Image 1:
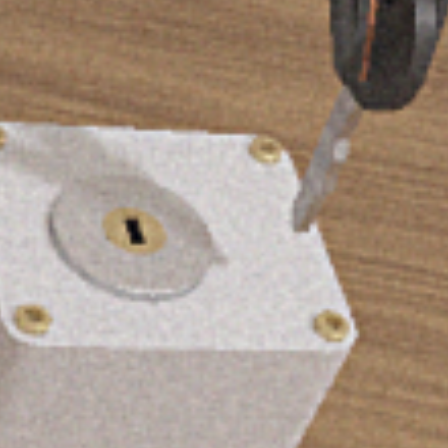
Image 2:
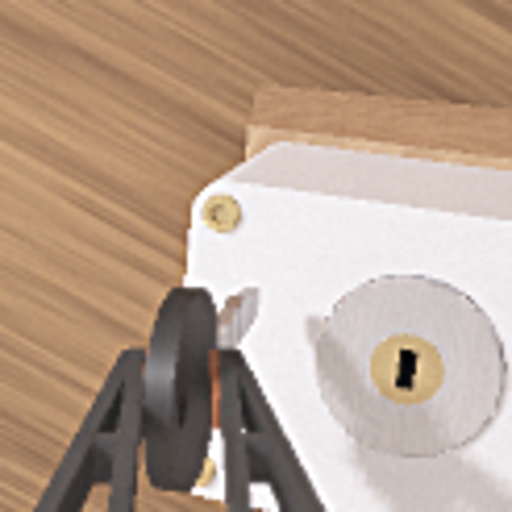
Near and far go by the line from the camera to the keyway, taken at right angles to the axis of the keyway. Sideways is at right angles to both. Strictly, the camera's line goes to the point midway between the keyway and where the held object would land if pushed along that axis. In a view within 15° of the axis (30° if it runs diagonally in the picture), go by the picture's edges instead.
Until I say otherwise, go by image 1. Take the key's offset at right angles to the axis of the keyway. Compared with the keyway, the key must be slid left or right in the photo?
Left
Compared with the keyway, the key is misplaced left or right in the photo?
Right
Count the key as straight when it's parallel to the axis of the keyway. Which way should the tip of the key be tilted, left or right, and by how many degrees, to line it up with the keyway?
Left, 2.1 degrees
